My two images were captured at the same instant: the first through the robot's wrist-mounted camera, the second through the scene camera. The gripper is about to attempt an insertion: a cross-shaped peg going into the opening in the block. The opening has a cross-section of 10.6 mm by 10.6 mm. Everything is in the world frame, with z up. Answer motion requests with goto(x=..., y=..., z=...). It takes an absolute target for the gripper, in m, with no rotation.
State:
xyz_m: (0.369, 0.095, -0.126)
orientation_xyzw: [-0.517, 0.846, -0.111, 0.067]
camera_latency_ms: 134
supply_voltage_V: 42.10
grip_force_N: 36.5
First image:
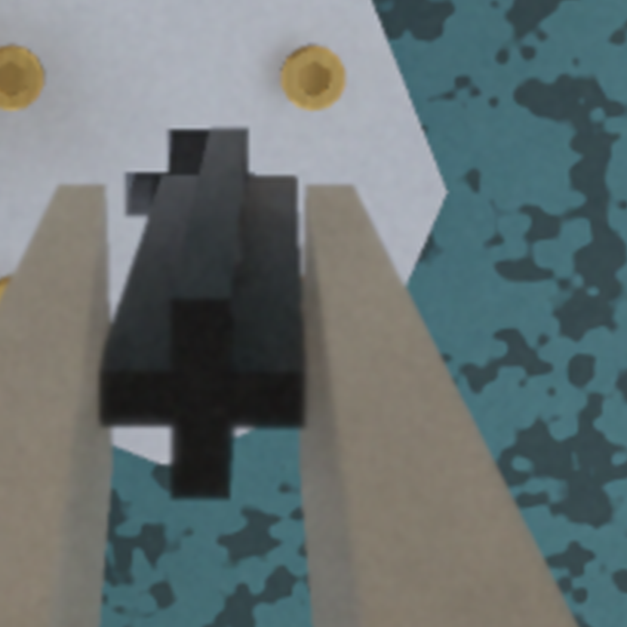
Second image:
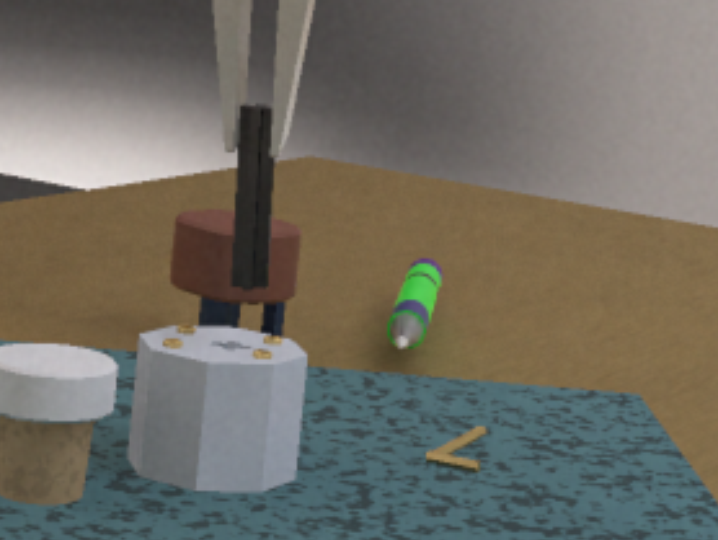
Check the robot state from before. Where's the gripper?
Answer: (0.369, 0.095, -0.126)
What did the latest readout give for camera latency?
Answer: 134 ms
